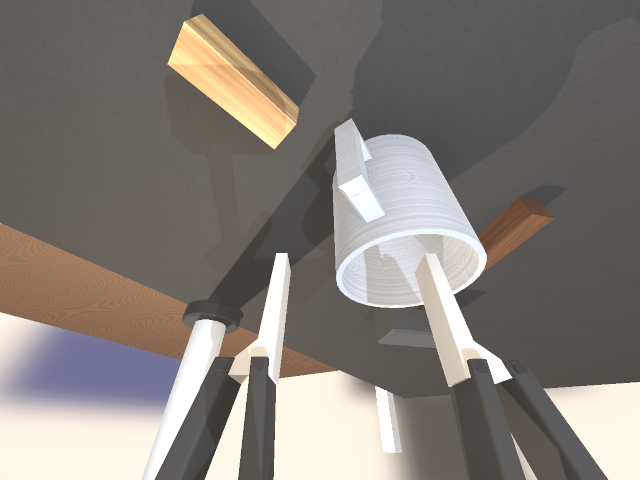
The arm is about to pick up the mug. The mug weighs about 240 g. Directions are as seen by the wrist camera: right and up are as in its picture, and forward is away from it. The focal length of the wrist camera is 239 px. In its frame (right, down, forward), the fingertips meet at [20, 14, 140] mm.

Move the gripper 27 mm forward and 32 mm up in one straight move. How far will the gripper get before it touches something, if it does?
All the way

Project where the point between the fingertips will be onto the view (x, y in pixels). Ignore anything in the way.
[349, 214]

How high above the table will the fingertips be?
46 mm
